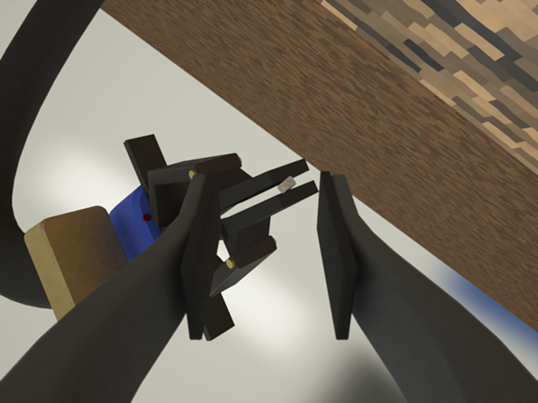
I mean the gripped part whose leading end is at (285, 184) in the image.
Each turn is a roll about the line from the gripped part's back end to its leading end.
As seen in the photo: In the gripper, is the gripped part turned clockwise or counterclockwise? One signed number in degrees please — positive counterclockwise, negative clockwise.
16.6

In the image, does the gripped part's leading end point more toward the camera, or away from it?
Toward
